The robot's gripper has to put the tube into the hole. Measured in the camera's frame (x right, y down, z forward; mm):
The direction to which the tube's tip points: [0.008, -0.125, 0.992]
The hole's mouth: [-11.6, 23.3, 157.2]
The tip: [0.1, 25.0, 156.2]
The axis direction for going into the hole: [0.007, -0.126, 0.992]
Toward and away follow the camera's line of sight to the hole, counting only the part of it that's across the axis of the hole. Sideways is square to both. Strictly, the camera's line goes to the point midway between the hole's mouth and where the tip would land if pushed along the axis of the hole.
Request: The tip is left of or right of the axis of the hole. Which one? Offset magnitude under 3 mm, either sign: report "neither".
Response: Right
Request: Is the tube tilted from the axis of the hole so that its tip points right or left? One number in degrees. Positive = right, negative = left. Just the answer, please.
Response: 0
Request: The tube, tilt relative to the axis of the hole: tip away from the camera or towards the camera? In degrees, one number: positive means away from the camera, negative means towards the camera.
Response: 0
